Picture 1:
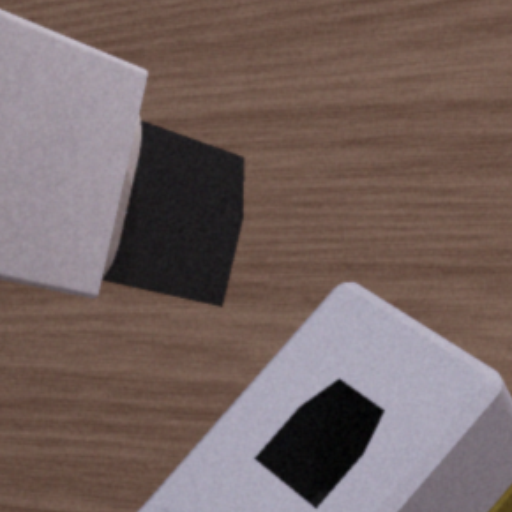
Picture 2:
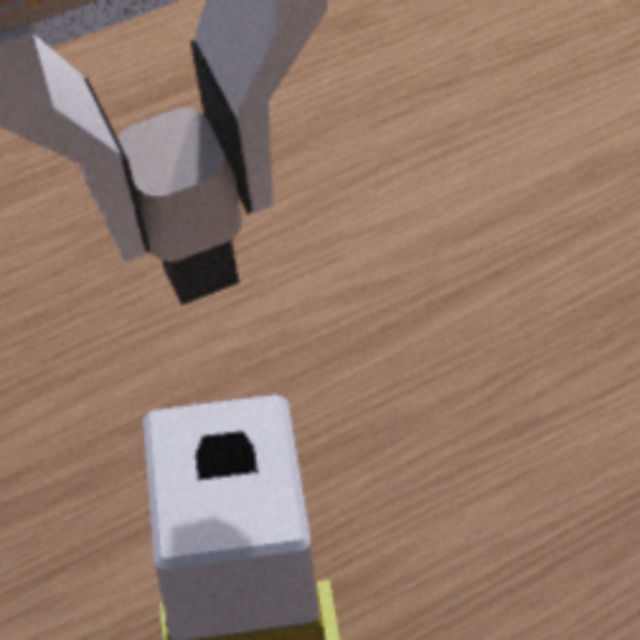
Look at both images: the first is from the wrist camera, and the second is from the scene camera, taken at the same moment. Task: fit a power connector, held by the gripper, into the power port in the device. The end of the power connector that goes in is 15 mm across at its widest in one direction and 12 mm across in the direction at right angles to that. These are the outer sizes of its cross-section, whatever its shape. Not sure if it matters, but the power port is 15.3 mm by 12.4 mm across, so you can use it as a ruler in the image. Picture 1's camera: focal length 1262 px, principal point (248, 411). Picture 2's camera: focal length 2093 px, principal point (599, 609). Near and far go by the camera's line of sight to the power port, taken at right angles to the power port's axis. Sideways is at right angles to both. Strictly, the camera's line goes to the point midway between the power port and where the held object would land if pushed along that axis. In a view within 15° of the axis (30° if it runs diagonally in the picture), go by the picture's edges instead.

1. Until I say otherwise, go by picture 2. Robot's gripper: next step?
Swing the power connector's back end 25 deg to the far side, pivoting on its tip. Turn it 16 deg clockwise, as seen from its back end. Move the power connector 4.6 mm to the near side. Then slide it straight in.
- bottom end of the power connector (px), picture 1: (200, 225)
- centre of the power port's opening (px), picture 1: (323, 438)
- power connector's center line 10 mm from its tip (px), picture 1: (127, 205)
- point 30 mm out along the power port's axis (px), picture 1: (223, 321)
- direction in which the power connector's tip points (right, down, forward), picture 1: [0.67, 0.09, 0.74]
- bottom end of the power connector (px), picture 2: (195, 265)
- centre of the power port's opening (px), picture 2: (225, 454)
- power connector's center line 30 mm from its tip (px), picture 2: (176, 174)
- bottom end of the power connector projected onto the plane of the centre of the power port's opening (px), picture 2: (223, 441)
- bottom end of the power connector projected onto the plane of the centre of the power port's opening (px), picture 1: (346, 411)

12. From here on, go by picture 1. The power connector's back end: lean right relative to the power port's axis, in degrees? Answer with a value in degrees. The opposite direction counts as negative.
-25

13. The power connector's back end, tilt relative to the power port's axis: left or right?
left

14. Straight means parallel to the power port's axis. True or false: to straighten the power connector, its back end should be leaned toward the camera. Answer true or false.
false

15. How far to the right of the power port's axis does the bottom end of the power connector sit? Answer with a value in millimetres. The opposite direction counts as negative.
4.5

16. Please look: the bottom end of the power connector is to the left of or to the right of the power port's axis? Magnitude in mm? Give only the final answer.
right, 4.5 mm

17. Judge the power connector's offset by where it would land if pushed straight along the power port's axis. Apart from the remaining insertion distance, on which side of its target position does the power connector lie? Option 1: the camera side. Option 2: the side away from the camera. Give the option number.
2

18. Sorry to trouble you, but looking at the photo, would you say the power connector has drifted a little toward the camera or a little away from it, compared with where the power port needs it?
away
